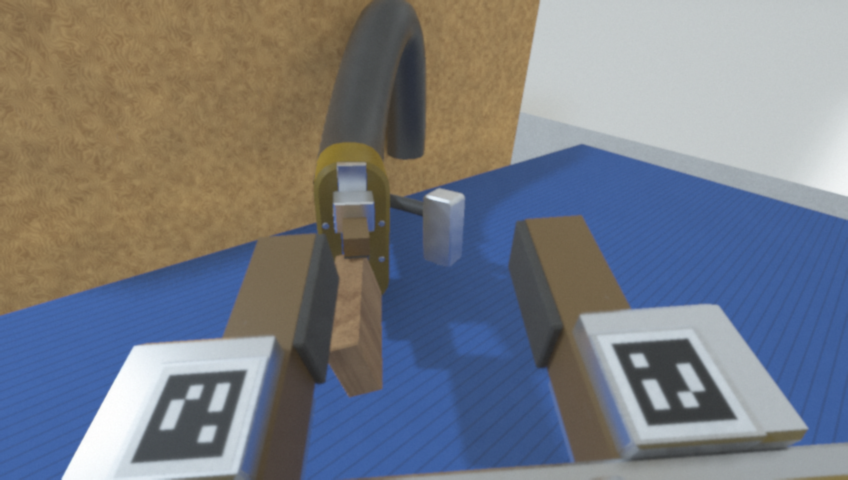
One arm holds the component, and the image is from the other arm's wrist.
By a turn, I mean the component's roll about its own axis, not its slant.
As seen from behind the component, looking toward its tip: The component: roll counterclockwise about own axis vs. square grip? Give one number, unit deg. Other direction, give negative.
-17
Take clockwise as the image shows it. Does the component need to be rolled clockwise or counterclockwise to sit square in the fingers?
clockwise
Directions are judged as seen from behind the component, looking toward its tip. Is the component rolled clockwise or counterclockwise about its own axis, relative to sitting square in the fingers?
clockwise
